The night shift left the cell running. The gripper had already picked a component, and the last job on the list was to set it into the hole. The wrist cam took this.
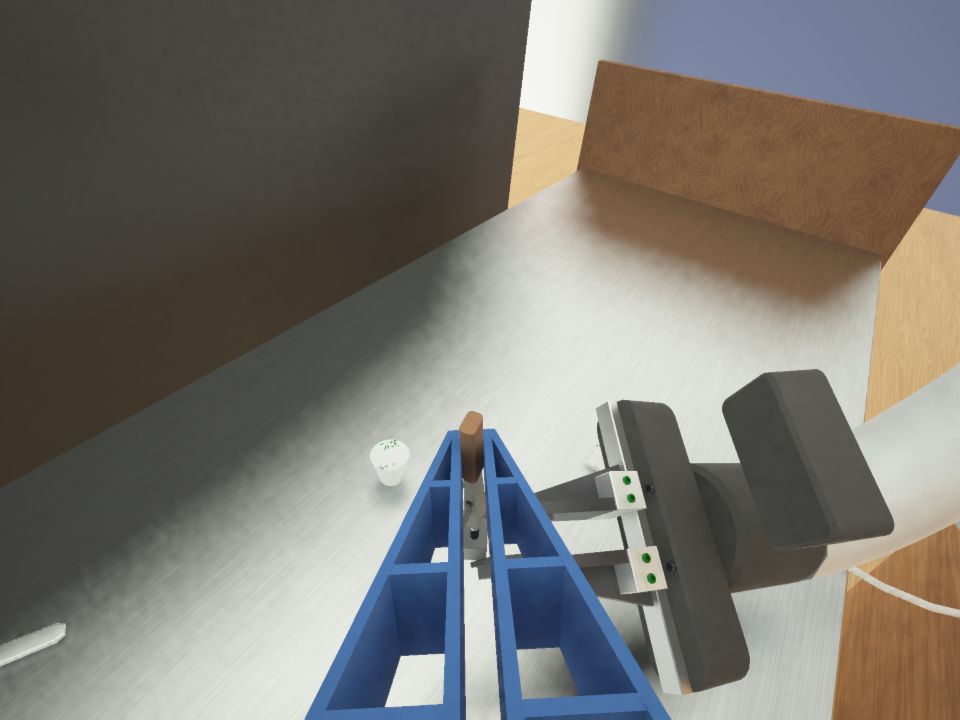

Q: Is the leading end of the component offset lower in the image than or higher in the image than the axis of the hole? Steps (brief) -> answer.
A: Leading end at [475, 526], hole at [474, 532]
Gap along the axis ≈ 3.7 mm
Pushed straight in, it lands at [475, 528]
Its miss has a component of 4.3 px toward the top of the picture
Scale that way ≈ 2.82 px/mm
Offset = 4.3 / 2.82 = 1.5 mm
So: Higher

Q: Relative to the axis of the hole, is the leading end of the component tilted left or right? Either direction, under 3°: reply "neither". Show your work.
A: Leading end at [475, 526]
50 mm back along its center line: [472, 447]
If it were straight, that would be at [472, 482]
The difference has a component of 1.0 px left
At about 3.55 px/mm, that's 1.0 / 3.55 = 0.3 mm
Its rear end leans asin(0.3 / 50) = 0° that way
So: neither

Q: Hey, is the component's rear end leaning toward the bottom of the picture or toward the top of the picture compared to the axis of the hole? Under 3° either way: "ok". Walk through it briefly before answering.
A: Leading end at [475, 526]
50 mm back along its center line: [472, 447]
If it were straight, that would be at [472, 482]
The difference has a component of 37.1 px toward the top of the picture
At about 3.42 px/mm, that's 37.1 / 3.42 = 10.8 mm
Its rear end leans asin(10.8 / 50) = 12° that way, so its leading end points toward the bottom of the picture
So: Up

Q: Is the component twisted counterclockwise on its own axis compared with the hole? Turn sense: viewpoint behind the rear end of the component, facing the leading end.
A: No

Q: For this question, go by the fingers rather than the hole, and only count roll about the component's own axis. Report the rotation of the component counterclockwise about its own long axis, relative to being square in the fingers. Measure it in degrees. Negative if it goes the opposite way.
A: -26
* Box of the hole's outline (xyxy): [470, 526, 478, 539]
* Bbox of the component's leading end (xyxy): [471, 520, 479, 531]
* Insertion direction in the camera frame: [0.01, 0.52, 0.85]
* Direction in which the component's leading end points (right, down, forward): [0.01, 0.70, 0.72]
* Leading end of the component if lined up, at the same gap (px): [474, 530]
